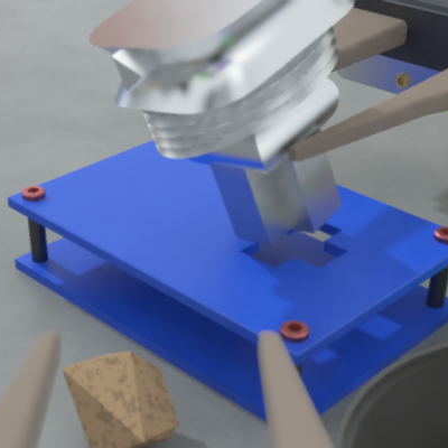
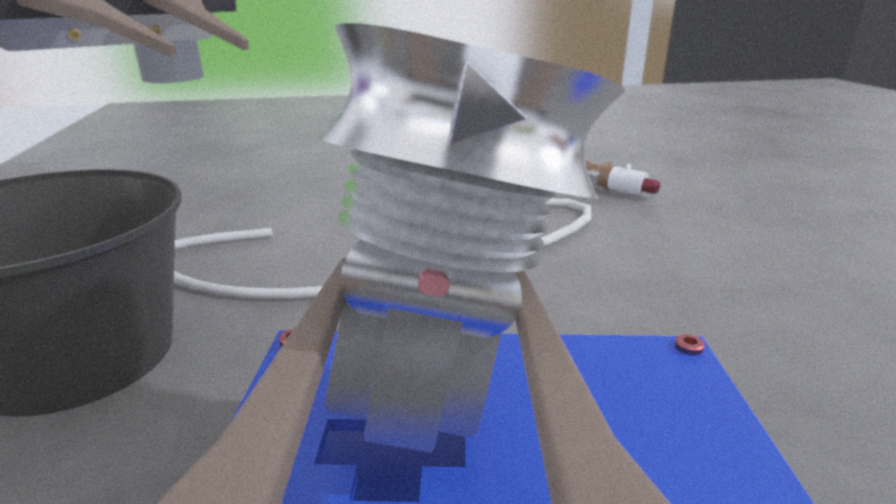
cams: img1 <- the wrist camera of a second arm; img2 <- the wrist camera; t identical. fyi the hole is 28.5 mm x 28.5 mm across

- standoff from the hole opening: 7.6 mm
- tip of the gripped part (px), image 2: (402, 410)
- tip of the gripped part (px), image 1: (287, 213)
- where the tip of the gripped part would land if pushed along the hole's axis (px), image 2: (403, 440)
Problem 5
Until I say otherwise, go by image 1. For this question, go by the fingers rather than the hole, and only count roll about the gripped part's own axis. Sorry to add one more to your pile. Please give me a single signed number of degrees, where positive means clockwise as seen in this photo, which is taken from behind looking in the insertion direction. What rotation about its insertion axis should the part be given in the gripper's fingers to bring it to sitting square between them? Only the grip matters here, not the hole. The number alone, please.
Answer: 2
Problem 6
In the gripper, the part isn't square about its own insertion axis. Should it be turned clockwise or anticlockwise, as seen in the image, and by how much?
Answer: clockwise, 2°
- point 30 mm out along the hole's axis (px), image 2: (385, 310)
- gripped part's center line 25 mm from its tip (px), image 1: (260, 131)
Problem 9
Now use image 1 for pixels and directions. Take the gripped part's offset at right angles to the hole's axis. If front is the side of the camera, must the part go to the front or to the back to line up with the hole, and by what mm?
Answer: To the front, 0.9 mm.
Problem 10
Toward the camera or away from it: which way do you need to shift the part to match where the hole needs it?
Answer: Toward
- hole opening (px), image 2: (393, 441)
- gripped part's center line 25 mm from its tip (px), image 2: (428, 286)
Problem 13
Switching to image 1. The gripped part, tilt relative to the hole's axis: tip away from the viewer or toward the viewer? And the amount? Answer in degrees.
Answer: 5° away
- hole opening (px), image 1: (292, 240)
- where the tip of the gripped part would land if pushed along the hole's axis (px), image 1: (285, 238)
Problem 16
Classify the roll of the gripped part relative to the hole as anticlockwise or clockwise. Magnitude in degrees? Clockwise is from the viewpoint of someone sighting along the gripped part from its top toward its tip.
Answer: 1° anticlockwise
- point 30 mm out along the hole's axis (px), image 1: (299, 136)
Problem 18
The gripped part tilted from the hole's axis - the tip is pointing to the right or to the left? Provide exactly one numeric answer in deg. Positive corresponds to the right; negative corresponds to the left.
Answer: 18
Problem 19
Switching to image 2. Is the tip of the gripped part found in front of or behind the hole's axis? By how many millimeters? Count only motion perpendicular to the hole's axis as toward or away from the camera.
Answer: 0.1 mm behind
